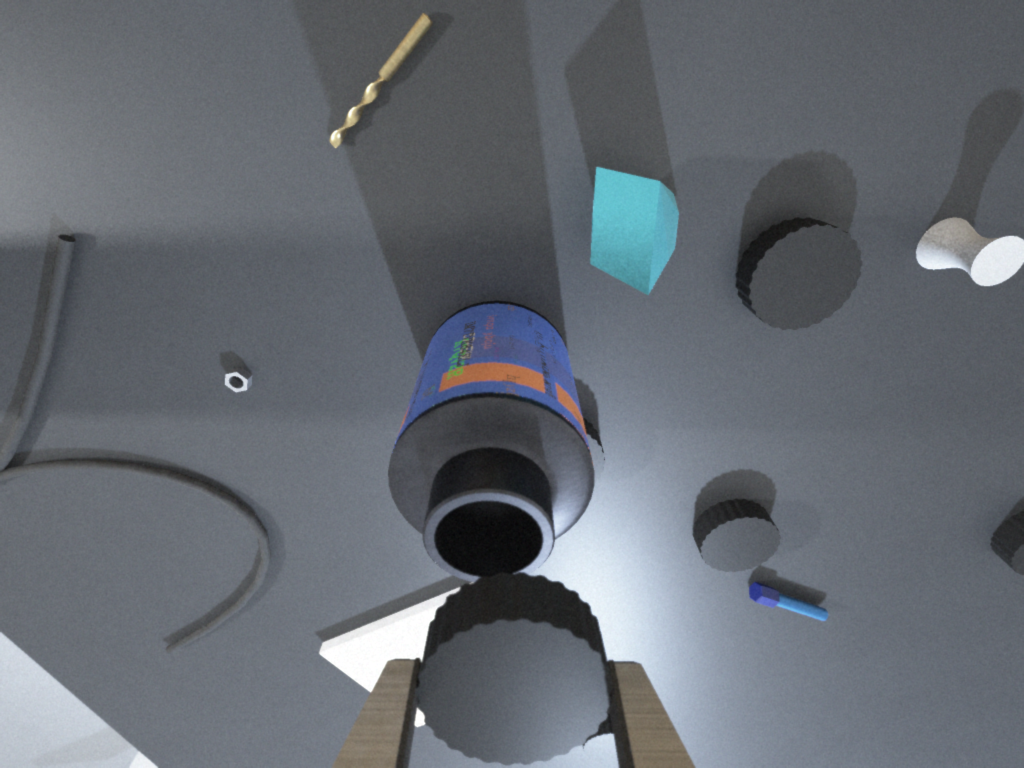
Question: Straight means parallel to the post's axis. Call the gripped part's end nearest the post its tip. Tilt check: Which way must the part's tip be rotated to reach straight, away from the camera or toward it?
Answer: The tip must be rotated 11° toward the camera.
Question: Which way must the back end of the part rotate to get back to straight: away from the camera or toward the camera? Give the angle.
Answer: Away from the camera, 11°
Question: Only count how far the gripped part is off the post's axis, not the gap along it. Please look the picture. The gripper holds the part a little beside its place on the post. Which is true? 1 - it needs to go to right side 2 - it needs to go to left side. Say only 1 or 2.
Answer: 2
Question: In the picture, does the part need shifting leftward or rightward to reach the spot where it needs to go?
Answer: It needs shifting leftward.
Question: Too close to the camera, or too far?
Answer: Too far.
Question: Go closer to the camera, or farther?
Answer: Closer.
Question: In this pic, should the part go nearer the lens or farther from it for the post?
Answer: Nearer
